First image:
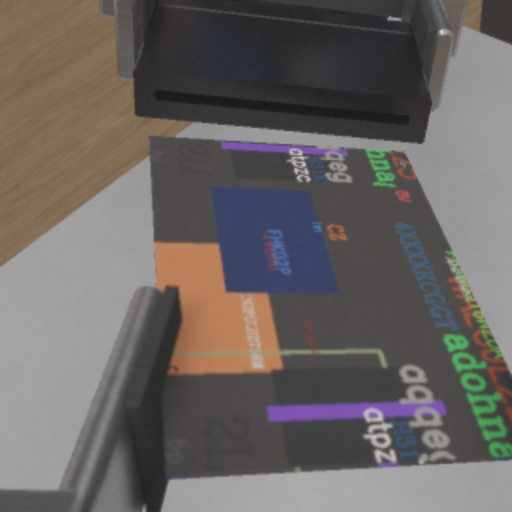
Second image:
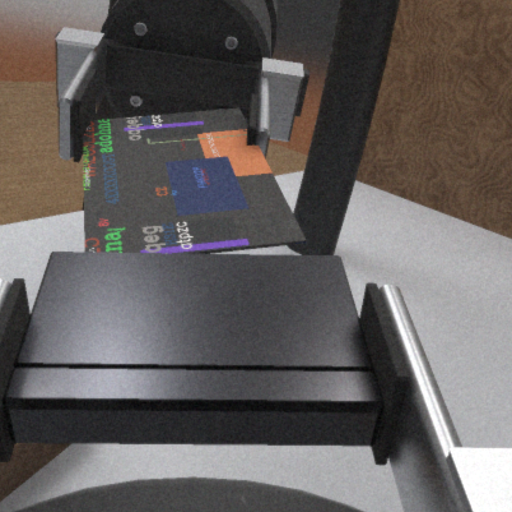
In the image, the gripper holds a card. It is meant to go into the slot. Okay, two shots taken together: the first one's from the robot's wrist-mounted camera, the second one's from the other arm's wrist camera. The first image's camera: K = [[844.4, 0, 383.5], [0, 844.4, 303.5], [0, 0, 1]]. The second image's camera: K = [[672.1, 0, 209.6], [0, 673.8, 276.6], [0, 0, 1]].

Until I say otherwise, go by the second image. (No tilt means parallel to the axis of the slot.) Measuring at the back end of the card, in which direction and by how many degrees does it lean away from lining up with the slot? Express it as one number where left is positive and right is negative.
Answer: +9°
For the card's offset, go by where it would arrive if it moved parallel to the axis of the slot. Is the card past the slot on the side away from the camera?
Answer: Yes
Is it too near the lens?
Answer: No
